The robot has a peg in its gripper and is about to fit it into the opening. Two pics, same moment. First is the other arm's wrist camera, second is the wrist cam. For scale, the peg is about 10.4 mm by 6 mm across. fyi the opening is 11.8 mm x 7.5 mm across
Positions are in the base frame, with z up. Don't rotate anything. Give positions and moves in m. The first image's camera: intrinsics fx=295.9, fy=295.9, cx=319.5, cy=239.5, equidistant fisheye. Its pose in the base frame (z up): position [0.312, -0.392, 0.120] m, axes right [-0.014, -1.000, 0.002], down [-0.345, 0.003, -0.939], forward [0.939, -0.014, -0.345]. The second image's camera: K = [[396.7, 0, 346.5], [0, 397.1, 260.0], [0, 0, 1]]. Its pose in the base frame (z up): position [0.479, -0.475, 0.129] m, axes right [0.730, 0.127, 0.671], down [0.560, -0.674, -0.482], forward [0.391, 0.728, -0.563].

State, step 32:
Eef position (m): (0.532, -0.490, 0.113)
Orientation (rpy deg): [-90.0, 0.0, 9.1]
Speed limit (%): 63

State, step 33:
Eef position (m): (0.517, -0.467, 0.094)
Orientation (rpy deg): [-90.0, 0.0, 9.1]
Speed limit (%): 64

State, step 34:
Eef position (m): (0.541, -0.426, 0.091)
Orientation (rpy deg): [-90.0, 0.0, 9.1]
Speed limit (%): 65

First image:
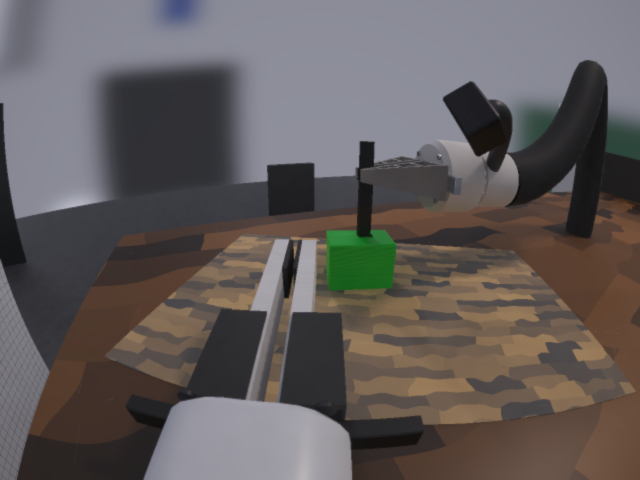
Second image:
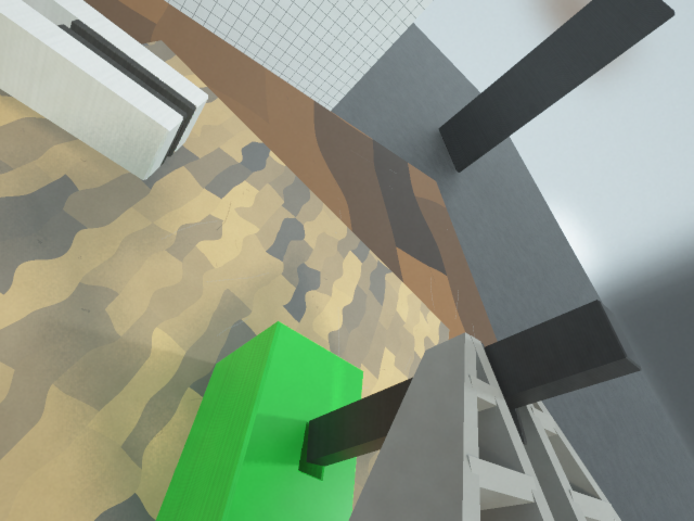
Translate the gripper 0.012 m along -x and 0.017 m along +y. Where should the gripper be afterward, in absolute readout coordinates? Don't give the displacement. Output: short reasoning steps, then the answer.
Now at (0.541, -0.426, 0.091)
Move by (-0.012, 0.017, 0.000)
x: 0.541 - 0.012 = 0.529
y: -0.426 + 0.017 = -0.409
z: 0.091 + 0.000 = 0.091
=> (0.529, -0.409, 0.091)
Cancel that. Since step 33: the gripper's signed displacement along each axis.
(0.024, 0.041, -0.003)
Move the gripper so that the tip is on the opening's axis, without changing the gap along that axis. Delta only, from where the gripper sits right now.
(0.000, -0.002, 0.000)
